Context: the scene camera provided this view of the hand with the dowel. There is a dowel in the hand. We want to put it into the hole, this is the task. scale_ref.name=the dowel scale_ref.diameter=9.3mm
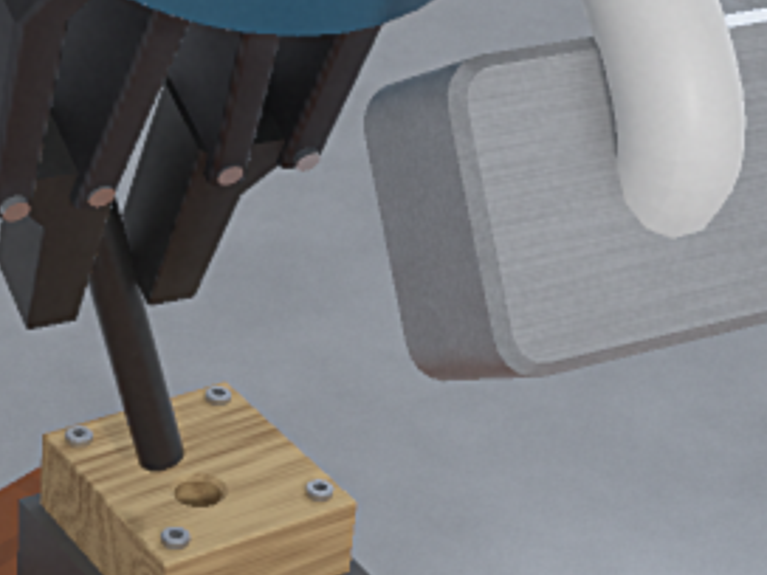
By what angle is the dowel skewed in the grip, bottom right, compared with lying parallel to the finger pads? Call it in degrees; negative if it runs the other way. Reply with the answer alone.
15

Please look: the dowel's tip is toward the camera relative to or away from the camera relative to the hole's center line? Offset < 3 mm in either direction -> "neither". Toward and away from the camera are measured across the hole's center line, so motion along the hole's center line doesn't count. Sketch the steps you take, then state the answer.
Bottom at (161, 456), hole at (198, 489)
Gap along the axis ≈ 10.4 mm
Pushed straight in, it lands at (158, 500)
Its miss has a component of 12.6 px toward the camera
Scale that way ≈ 2.98 px/mm
Offset = 12.6 / 2.98 = 4.2 mm
Final answer: toward

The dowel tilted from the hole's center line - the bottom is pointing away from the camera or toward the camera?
away

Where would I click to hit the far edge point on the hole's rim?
(199, 475)

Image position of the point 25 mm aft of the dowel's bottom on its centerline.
(133, 354)

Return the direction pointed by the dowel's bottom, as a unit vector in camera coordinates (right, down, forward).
[0.17, 0.83, 0.53]

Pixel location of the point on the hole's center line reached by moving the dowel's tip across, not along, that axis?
(201, 446)

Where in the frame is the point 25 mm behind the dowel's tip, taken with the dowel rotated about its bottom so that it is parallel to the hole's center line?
(168, 347)
